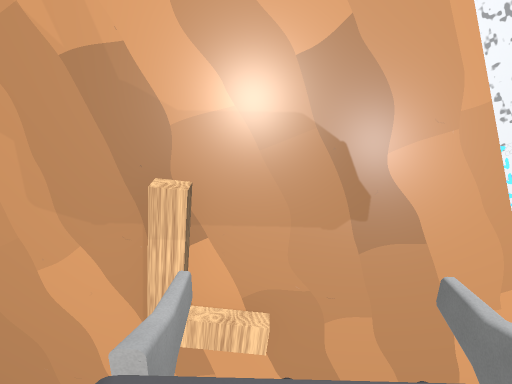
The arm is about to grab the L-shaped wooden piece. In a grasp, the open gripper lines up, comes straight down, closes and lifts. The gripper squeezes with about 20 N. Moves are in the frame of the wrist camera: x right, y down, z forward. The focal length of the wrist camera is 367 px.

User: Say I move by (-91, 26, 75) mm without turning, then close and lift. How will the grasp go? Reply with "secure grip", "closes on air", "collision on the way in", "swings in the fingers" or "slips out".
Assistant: secure grip
